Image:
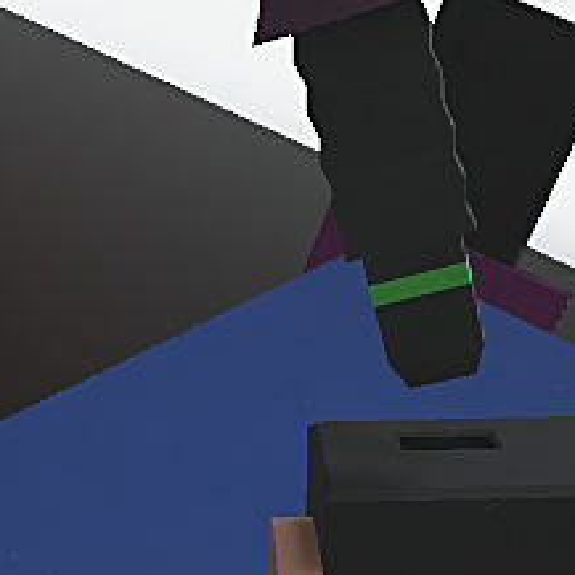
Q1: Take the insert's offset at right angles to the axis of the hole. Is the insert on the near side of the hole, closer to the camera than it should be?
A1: Yes

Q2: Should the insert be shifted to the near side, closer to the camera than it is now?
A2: No

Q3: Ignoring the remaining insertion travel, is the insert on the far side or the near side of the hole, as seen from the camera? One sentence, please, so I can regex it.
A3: It is on the near side.

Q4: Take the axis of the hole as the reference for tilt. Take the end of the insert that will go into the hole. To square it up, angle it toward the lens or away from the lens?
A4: Away from the lens

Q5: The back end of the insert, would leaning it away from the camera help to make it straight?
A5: No

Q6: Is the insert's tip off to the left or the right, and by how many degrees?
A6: The right, 17°

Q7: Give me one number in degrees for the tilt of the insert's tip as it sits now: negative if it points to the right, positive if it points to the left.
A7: -17°

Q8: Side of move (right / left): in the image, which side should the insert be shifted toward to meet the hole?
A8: Right
